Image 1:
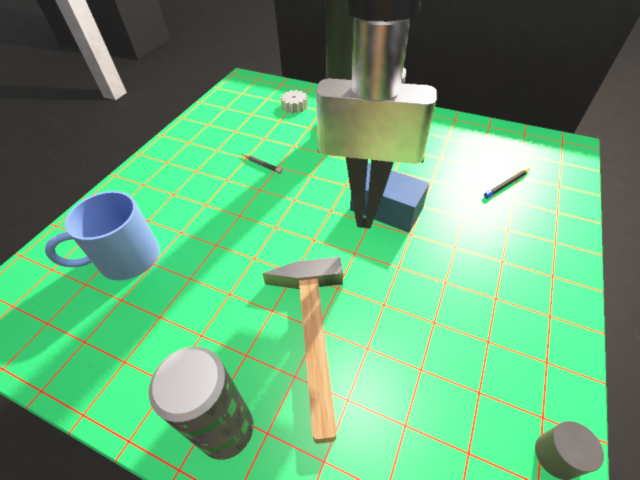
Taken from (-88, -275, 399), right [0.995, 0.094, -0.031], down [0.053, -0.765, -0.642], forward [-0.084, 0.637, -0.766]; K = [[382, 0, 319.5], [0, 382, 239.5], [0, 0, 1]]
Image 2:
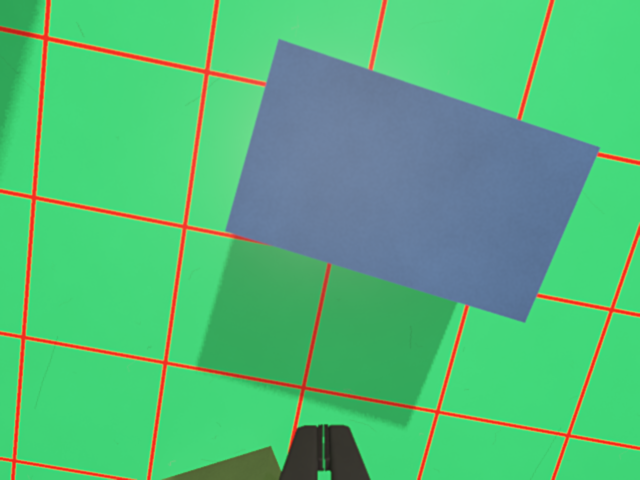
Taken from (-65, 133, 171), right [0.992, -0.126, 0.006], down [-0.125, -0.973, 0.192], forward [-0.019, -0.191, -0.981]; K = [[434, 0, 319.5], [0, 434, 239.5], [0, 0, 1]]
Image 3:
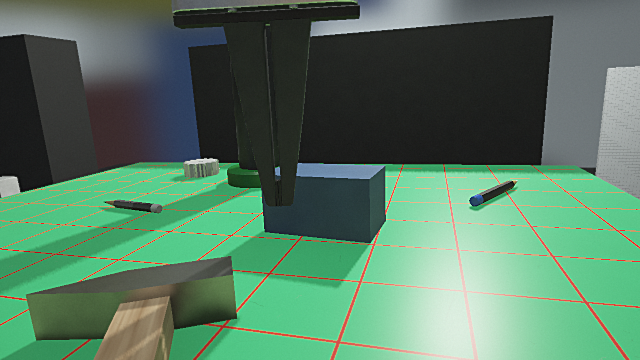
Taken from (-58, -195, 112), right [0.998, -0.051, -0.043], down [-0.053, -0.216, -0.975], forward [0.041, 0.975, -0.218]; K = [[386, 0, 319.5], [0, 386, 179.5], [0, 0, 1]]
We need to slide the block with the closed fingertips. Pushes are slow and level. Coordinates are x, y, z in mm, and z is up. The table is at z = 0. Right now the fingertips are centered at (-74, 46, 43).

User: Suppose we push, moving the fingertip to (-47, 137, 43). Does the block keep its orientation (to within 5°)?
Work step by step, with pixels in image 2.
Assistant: The push goes from (323, 429) to (378, 135).
In image 2, it goes mostly up.
The center of mass is at (394, 184). Projected to the push's height, it's at (404, 188).
The push's line passes left of the center of mass.
Pushing up, left of the center of mass, turns it clockwise.
Answer: No

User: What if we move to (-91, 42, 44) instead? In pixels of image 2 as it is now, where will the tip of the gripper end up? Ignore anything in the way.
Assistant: (274, 448)
